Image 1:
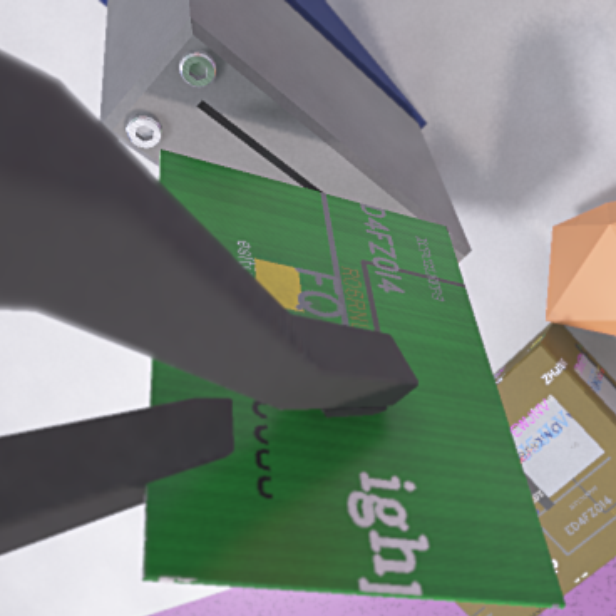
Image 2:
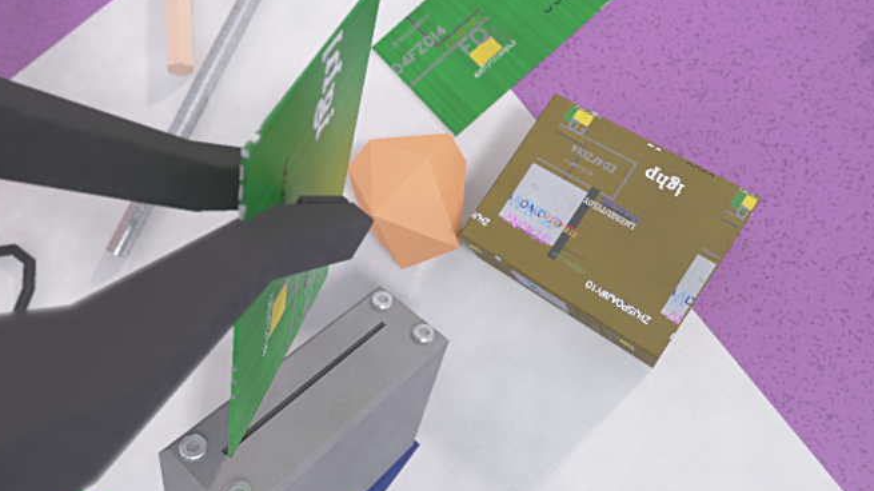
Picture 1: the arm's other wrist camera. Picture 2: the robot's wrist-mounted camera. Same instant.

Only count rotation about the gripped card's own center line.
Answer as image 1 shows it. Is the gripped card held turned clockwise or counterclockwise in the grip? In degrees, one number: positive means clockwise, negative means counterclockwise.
-24
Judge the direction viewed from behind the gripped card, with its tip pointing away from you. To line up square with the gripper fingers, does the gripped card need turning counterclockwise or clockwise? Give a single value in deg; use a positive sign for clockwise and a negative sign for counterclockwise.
+24
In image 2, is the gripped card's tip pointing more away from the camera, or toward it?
Away
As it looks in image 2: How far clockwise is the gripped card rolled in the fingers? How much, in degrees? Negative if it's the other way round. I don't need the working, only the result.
-24
